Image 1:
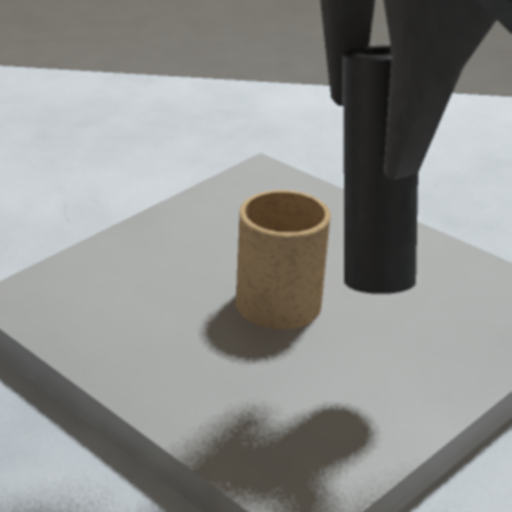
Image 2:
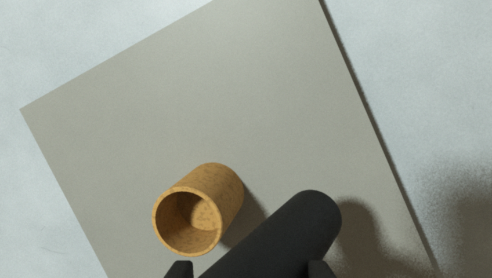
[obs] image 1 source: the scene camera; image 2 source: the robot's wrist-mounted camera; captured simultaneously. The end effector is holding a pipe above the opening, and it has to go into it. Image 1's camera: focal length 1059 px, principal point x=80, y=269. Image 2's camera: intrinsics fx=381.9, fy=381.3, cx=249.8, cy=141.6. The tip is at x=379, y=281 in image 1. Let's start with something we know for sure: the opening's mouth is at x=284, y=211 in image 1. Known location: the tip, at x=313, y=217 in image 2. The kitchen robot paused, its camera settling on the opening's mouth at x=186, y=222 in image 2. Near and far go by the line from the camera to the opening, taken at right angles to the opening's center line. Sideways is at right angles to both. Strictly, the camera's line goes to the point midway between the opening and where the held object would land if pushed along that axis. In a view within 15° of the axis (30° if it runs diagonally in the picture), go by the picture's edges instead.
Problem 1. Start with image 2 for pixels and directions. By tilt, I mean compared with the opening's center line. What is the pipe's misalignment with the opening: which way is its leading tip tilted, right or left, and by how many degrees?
Right, 13 degrees

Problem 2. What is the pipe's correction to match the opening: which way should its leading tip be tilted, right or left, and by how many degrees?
Left, 13 degrees

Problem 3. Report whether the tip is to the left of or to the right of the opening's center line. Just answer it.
Right

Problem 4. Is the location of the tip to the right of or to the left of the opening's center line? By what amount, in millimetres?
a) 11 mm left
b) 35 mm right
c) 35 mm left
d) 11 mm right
b

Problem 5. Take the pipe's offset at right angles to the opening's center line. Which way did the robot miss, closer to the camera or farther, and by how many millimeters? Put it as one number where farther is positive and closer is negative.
-25 mm

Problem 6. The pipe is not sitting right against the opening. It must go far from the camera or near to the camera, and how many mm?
Far from the camera, by 25 mm.
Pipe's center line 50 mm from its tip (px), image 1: x=381, y=84
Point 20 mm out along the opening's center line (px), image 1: x=289, y=149
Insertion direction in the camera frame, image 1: [0.05, 0.83, 0.56]
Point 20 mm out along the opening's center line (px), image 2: x=160, y=250
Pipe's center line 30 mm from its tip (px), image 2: x=276, y=260
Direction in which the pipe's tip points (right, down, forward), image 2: [0.44, -0.17, 0.88]
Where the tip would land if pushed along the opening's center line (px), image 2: x=313, y=214
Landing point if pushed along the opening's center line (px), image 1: x=378, y=288

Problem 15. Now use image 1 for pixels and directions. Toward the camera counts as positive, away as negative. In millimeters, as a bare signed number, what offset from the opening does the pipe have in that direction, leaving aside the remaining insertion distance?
34

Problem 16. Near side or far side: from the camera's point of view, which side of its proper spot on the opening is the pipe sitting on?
Near side
